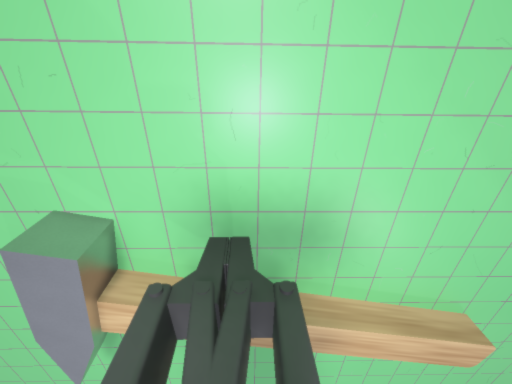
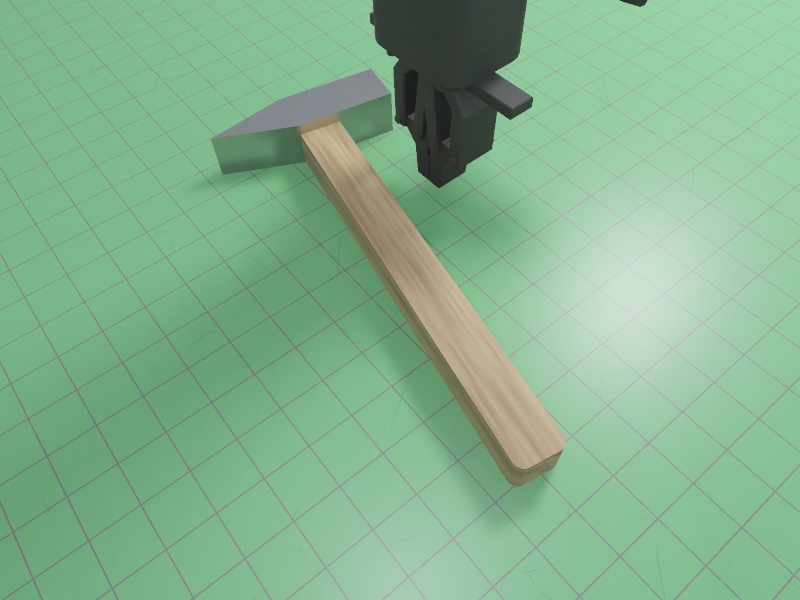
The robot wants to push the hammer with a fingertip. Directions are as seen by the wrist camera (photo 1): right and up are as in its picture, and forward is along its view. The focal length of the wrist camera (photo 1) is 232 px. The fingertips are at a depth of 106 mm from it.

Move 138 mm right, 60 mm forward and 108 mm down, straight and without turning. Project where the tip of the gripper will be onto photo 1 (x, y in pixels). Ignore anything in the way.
(433, 383)

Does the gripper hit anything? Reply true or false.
true

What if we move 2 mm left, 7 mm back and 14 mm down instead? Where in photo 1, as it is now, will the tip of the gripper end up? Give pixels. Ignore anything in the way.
(223, 291)

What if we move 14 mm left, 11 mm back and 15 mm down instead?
(193, 297)

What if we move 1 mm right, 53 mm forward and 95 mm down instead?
(239, 372)
